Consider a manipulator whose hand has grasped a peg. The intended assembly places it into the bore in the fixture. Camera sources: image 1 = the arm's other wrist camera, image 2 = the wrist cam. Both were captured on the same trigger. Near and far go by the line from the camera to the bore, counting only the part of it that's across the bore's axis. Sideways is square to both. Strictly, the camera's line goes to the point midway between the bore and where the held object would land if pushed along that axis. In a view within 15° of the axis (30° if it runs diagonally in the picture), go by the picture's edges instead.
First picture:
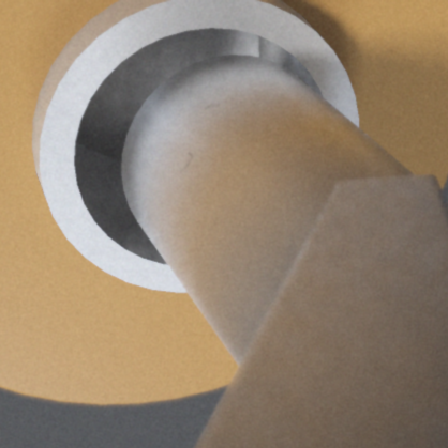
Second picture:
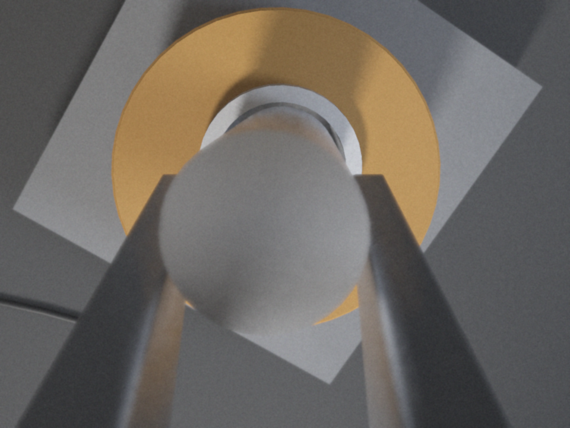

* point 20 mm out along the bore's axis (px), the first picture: (268, 254)
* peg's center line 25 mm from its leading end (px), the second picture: (277, 181)
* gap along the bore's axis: 2 mm
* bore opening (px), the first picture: (207, 154)
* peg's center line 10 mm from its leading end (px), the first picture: (266, 201)
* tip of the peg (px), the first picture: (229, 161)
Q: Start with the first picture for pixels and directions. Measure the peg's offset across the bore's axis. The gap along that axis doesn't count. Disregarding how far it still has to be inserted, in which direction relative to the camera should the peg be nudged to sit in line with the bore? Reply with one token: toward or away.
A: toward
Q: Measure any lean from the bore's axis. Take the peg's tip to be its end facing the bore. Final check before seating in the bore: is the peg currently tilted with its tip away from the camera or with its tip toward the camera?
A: It is tilted with its tip 2° away from the camera.
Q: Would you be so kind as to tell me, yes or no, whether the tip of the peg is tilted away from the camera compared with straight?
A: Yes
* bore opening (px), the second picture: (280, 168)
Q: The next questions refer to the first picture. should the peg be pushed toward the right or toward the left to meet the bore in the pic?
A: toward the left
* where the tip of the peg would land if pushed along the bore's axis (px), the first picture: (223, 152)
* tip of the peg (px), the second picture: (281, 162)
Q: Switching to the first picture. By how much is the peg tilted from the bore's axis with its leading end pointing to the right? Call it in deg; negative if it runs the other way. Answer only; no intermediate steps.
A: -5
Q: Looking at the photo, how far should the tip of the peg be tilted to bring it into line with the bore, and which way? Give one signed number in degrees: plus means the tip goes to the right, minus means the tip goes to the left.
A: 5°
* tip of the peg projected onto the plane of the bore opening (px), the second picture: (281, 160)
